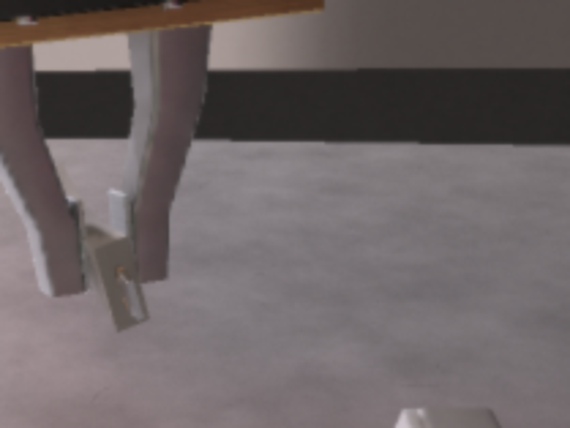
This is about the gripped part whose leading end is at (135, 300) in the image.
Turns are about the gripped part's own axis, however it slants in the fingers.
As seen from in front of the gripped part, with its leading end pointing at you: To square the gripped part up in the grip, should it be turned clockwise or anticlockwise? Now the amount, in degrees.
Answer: 15.5° clockwise
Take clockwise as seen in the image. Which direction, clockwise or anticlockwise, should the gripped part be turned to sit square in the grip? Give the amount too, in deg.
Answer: 15.5° clockwise
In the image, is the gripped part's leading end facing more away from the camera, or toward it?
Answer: toward
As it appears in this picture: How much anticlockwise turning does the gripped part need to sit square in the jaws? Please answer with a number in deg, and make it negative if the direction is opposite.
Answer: -15.5
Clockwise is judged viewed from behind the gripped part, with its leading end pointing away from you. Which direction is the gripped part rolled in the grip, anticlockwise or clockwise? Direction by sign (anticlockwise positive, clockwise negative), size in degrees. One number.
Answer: -15.5
